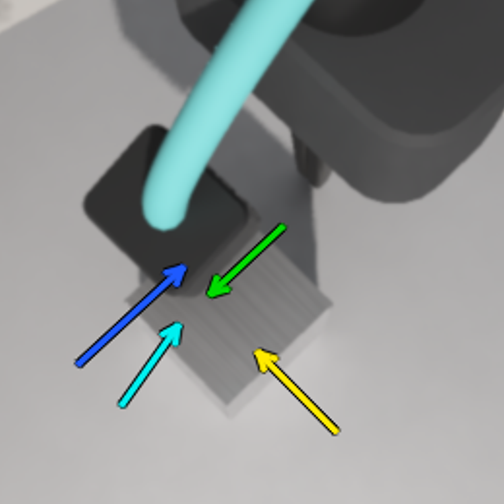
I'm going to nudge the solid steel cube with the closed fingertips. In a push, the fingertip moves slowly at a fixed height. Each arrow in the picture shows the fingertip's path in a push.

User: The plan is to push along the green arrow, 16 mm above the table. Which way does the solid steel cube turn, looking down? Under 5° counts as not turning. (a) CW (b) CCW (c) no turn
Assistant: b
